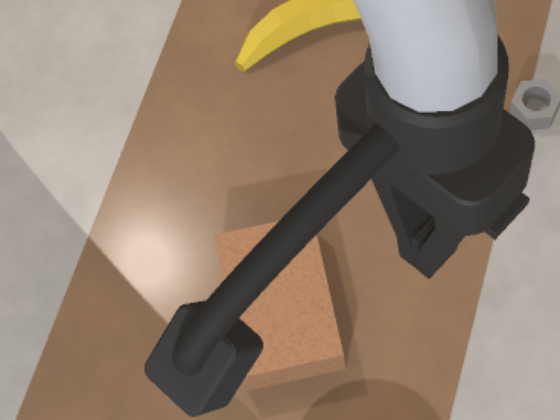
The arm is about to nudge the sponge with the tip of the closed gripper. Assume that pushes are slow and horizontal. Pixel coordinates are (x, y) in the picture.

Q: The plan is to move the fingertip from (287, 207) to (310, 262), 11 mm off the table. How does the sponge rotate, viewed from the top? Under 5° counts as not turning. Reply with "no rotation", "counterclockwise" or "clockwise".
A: clockwise
